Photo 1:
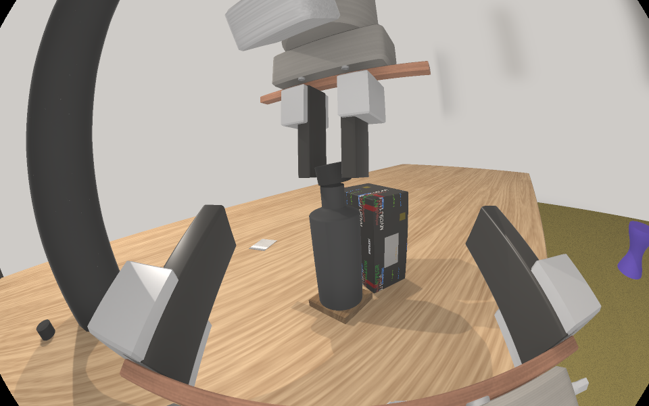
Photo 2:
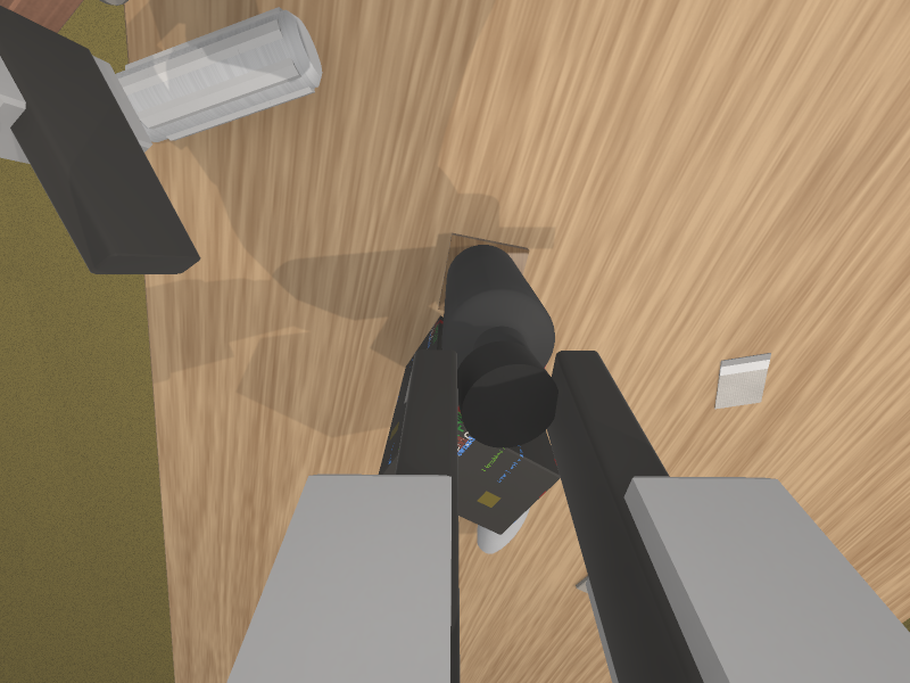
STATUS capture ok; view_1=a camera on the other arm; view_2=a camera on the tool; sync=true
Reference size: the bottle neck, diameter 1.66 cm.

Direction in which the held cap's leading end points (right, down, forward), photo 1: [0.21, 0.96, 0.18]
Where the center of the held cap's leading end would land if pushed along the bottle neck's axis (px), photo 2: [497, 376]
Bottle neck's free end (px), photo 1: [331, 184]
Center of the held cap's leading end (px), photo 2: [497, 380]
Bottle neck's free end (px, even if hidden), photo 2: [506, 376]
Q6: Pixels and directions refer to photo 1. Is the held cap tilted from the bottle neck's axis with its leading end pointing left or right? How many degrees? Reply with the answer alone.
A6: 7.1° right
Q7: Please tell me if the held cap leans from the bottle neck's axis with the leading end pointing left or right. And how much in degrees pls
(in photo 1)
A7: 7.1° right
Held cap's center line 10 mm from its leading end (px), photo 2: [508, 402]
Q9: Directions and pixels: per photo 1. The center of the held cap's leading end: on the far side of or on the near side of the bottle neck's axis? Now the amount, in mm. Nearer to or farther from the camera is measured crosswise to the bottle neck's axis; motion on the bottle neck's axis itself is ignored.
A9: 1.3 mm to the near side
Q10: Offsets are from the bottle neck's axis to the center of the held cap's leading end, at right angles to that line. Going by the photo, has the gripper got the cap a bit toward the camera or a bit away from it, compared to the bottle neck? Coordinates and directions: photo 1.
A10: A bit toward the camera, 1.3 mm.
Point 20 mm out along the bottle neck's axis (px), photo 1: [329, 155]
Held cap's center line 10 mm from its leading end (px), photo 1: [331, 167]
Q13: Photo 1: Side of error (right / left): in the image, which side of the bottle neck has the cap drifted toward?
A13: Right
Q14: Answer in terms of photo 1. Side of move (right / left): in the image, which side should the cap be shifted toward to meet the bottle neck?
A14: Left
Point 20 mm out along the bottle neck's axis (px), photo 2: [518, 424]
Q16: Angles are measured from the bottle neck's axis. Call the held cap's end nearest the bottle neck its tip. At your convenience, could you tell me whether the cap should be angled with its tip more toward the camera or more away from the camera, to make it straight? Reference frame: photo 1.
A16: Away
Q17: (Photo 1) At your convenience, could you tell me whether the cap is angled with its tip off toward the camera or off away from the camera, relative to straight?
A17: Toward
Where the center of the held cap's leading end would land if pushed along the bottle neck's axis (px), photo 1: [335, 184]
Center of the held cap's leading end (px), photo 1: [335, 181]
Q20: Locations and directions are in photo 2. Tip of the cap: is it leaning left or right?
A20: Left.
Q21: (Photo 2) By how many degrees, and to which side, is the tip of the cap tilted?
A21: 7.8° to the left
